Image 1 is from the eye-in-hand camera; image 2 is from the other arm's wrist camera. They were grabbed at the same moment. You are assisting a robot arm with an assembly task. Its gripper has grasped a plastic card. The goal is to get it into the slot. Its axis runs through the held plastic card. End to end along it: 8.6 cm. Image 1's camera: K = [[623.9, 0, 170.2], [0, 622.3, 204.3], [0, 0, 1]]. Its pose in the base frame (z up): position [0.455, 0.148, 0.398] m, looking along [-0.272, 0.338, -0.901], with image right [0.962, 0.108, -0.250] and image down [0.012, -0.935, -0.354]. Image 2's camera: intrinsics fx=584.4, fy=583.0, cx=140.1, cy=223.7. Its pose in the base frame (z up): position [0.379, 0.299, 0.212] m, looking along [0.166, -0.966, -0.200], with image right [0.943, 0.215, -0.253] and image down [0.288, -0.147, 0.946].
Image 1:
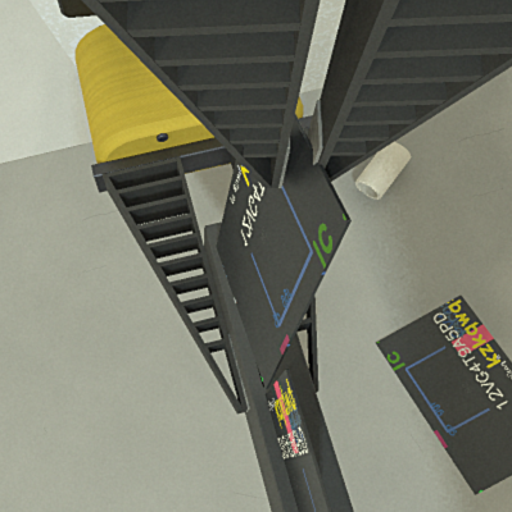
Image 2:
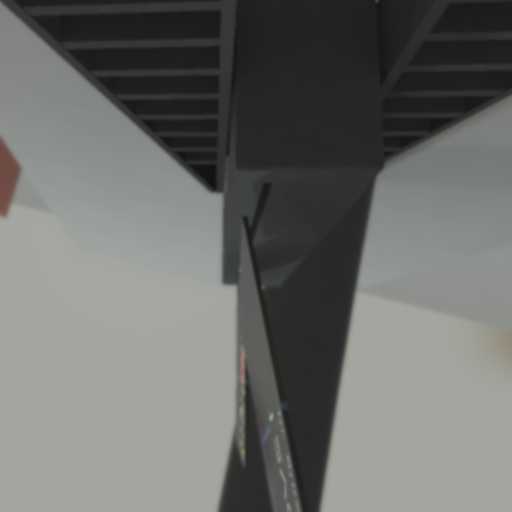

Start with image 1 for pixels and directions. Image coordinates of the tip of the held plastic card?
(240, 312)
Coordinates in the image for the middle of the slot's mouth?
(242, 308)
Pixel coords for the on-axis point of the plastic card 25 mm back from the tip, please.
(253, 272)
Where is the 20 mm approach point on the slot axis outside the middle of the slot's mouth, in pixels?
(246, 292)
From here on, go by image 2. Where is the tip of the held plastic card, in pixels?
(241, 275)
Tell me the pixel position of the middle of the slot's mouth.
(255, 222)
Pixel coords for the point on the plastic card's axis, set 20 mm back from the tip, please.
(260, 372)
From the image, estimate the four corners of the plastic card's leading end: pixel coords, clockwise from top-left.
(241, 219), (247, 219), (241, 312), (237, 313)
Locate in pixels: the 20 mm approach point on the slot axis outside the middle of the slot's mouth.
(255, 322)
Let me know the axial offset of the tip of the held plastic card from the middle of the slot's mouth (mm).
10 mm
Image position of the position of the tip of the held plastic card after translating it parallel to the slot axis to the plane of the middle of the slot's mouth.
(241, 226)
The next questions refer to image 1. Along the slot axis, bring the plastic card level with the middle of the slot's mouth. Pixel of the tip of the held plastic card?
(238, 319)
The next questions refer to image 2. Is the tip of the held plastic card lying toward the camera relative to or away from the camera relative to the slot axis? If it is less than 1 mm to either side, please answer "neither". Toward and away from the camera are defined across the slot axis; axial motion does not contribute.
Away
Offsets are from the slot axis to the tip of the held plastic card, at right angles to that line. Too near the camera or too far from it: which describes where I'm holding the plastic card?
Too far from it.
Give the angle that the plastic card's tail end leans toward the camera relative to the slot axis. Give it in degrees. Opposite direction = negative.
12
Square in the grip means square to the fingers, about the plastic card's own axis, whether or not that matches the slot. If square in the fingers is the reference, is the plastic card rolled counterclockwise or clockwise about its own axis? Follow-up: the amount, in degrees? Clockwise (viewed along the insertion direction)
Counterclockwise, 17 degrees
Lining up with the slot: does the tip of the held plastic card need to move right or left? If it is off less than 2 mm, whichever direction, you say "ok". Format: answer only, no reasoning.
Right
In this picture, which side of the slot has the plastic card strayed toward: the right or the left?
It has strayed toward the left.
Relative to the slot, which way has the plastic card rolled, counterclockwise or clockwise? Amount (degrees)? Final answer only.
Counterclockwise, 1 degree
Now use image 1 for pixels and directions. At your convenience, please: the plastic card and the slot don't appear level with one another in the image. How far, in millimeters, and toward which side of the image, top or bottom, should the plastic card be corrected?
Toward the top, 4 mm
